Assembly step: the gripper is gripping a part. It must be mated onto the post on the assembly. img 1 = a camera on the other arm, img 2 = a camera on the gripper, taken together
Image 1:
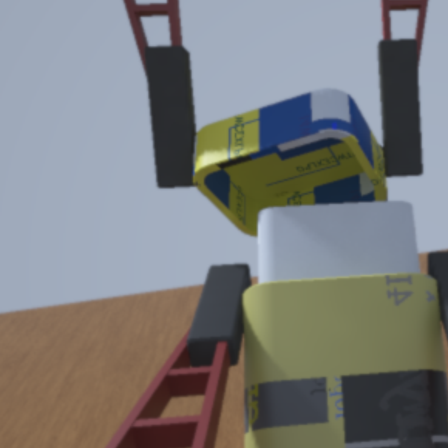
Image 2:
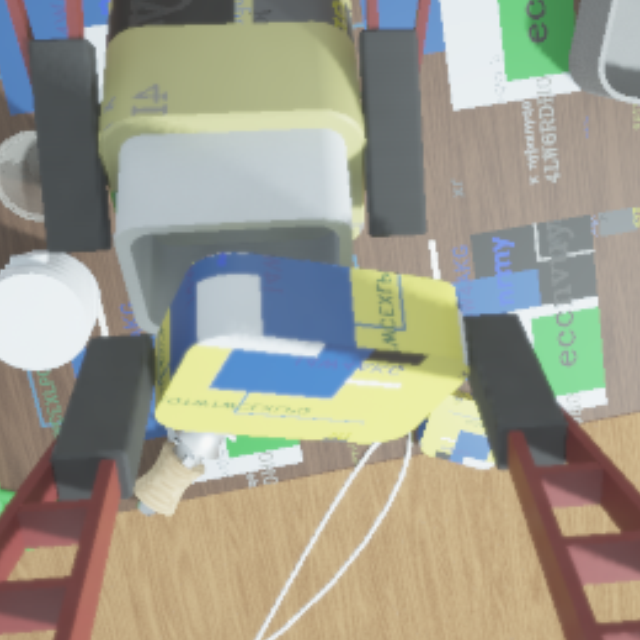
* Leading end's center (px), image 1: (294, 189)
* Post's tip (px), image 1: (337, 230)
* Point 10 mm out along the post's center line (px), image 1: (335, 194)
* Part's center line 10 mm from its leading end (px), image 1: (293, 158)
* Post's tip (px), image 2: (241, 279)
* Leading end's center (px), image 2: (306, 319)
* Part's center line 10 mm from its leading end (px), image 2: (310, 377)
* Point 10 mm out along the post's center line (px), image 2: (242, 330)
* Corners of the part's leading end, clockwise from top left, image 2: (198, 244), (475, 283), (389, 376), (146, 353)
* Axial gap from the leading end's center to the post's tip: 10.6 mm
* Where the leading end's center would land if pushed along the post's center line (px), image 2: (303, 265)
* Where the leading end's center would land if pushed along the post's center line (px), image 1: (295, 227)
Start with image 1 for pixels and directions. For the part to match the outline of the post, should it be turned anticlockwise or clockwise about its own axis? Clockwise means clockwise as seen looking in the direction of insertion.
Anticlockwise
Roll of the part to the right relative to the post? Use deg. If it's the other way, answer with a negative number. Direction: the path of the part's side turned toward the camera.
-20.7
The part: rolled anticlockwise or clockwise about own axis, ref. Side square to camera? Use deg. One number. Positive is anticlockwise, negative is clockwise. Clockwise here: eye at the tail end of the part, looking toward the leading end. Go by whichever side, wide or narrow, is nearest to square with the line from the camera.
-24.8
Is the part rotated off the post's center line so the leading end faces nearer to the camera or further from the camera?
Nearer
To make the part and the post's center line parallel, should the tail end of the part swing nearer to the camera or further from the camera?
Nearer
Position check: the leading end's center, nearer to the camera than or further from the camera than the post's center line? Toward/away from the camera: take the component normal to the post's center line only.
Nearer
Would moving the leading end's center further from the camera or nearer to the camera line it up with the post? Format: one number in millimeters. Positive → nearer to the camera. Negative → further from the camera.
-2.4
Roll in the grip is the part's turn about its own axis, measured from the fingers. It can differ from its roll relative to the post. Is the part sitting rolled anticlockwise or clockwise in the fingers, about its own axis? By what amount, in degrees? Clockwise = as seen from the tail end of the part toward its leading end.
20.7° clockwise
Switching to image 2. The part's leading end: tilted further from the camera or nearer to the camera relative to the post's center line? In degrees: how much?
8.2° nearer
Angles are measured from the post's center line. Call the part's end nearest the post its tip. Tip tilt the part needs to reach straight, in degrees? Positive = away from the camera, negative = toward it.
+8.2°
